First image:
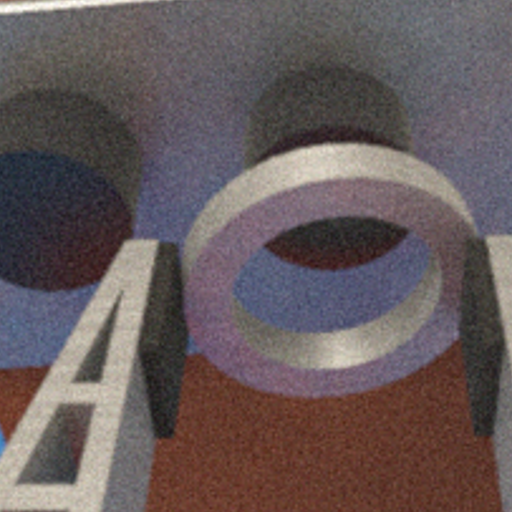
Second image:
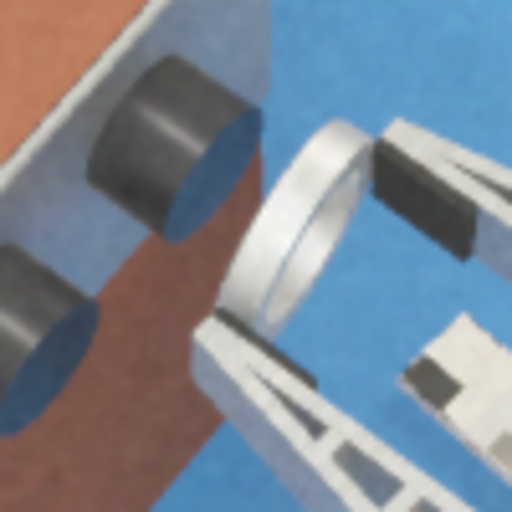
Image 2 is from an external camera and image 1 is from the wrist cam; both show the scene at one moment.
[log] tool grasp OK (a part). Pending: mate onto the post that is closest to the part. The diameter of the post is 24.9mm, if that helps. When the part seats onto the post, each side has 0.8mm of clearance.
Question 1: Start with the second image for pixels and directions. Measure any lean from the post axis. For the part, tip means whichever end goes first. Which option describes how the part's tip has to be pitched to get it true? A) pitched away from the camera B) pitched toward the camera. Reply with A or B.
A
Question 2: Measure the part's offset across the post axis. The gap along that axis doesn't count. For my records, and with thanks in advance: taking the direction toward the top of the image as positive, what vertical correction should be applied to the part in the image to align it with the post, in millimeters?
+1 mm
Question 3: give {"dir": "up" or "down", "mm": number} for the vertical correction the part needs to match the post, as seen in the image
{"dir": "up", "mm": 1}
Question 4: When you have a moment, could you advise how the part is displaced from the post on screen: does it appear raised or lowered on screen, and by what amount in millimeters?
Lowered, 1 mm
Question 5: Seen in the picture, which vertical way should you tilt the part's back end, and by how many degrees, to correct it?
Down, 4°
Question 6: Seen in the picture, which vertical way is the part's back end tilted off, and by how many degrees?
Up, 4°
